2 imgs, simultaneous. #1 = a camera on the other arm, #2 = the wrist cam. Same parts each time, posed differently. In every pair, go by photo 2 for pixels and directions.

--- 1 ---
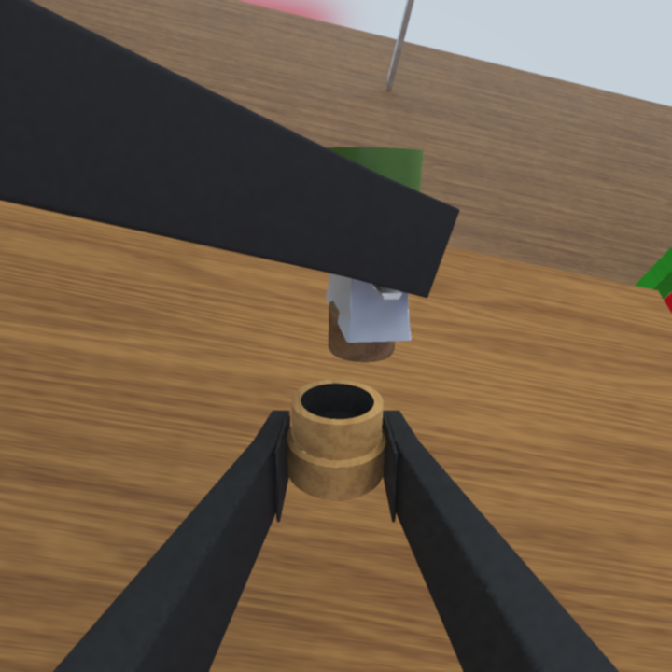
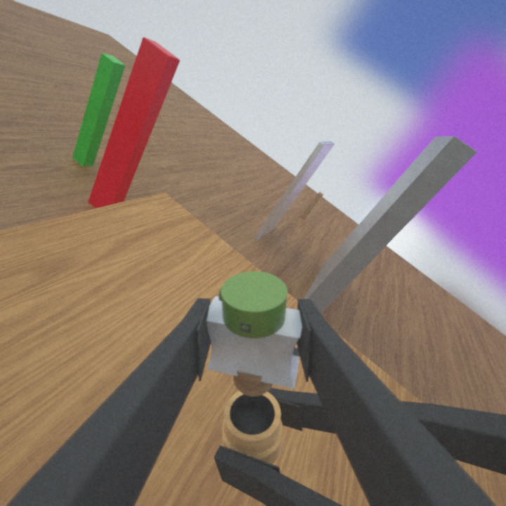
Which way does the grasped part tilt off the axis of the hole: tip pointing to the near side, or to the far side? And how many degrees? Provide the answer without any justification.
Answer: 0°
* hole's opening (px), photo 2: (252,412)
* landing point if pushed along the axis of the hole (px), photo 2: (253,399)
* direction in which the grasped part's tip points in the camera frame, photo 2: [0.00, 0.86, 0.51]
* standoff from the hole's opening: 14.7 mm

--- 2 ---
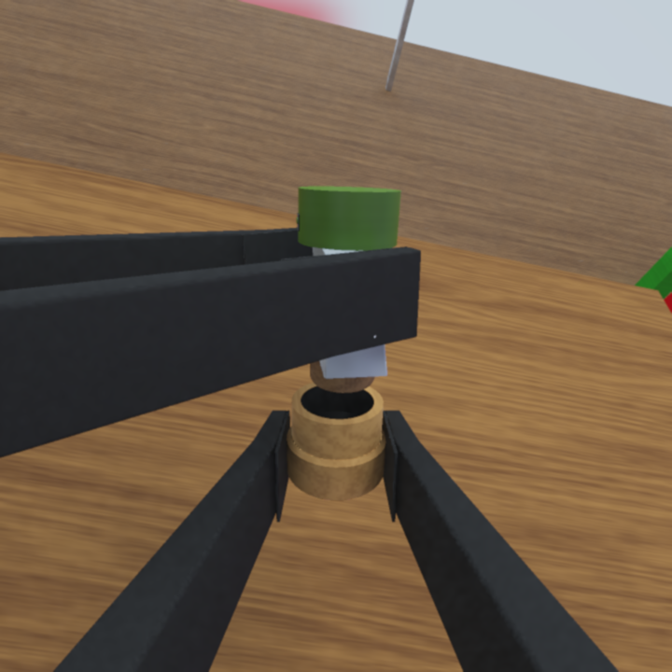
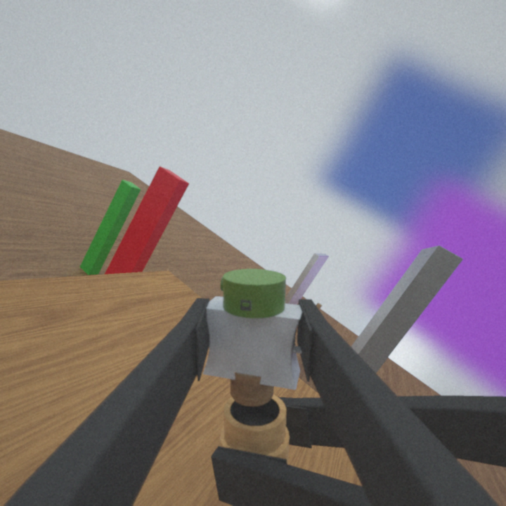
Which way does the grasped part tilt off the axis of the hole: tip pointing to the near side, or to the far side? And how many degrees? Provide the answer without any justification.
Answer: 0°
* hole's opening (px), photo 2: (254,408)
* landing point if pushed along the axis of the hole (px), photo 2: (251,405)
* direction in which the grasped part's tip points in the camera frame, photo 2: [-0.02, 0.98, 0.18]
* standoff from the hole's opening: 6.0 mm

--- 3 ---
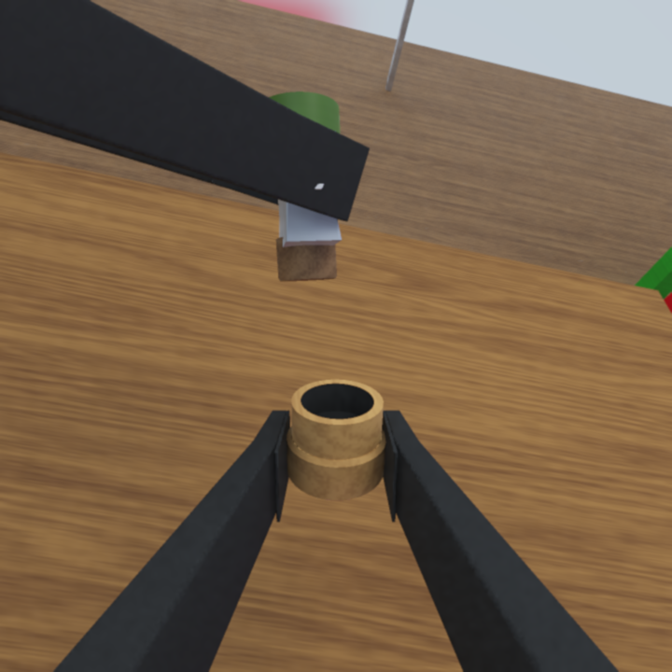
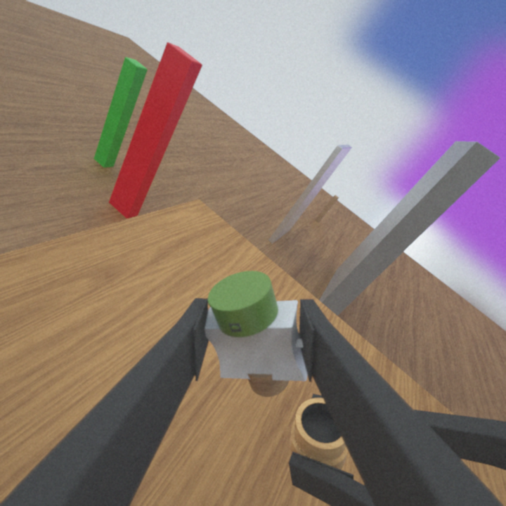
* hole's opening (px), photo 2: (322,421)
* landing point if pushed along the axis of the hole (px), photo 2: (268,418)
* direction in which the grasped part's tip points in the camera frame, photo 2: [0.25, 0.85, 0.46]
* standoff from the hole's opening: 28.8 mm
